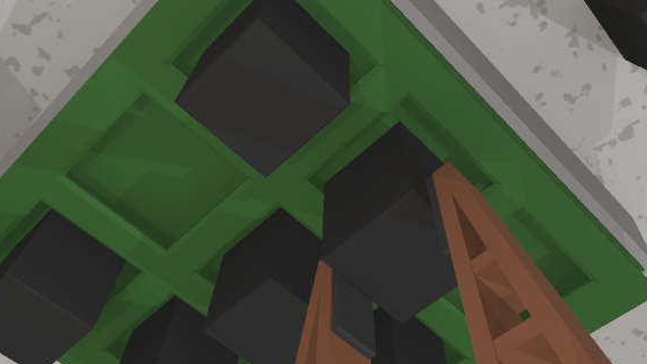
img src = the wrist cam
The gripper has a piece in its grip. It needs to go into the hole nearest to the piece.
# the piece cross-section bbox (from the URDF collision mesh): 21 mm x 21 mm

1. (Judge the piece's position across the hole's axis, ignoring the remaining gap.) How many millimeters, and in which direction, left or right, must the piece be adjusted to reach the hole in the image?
1 mm, right
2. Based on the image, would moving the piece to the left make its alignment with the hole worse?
Yes
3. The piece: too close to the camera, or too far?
Too close
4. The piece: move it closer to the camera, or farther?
Farther
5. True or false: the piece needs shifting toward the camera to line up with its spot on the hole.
False
